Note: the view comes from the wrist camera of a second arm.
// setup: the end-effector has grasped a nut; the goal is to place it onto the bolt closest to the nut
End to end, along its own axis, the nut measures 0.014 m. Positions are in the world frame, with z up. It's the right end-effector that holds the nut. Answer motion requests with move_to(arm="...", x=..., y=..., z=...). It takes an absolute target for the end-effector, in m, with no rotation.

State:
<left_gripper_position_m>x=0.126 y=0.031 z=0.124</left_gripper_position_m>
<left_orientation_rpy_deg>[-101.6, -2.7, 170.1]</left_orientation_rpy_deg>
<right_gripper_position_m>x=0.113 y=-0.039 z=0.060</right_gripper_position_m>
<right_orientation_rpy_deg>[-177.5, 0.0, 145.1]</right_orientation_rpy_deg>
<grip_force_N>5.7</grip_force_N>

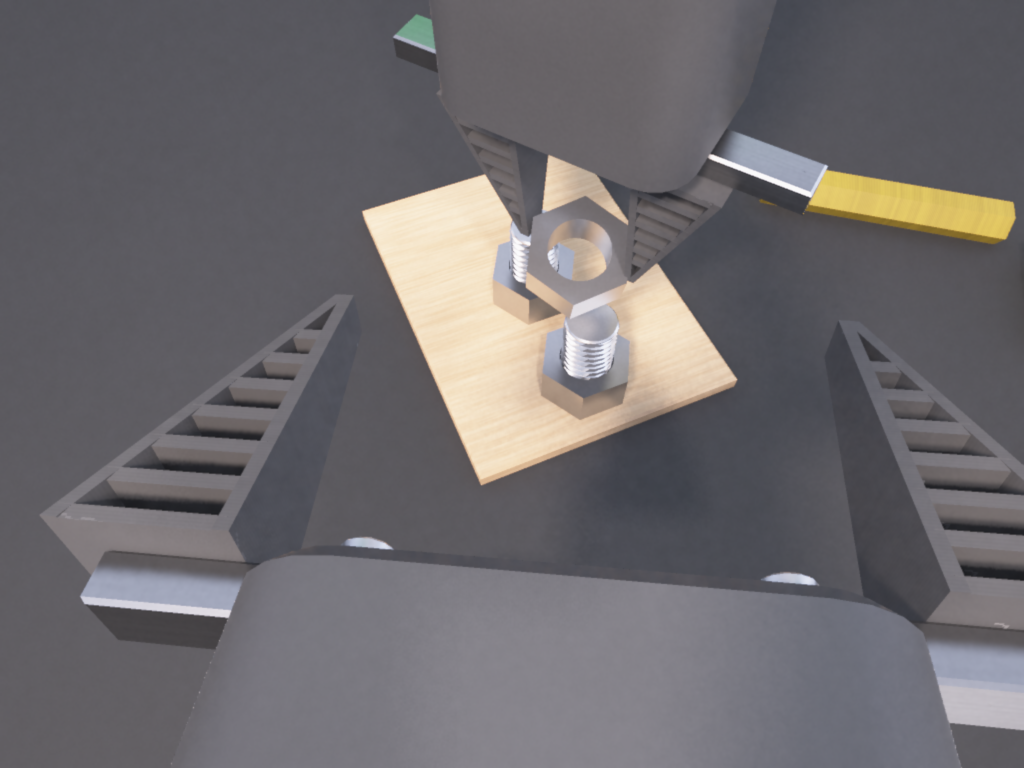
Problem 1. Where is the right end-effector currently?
x=0.113 y=-0.039 z=0.060
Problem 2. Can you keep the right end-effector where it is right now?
move_to(arm="right", x=0.113, y=-0.039, z=0.060)
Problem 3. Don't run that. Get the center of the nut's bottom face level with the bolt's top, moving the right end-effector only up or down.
move_to(arm="right", x=0.113, y=-0.039, z=0.046)
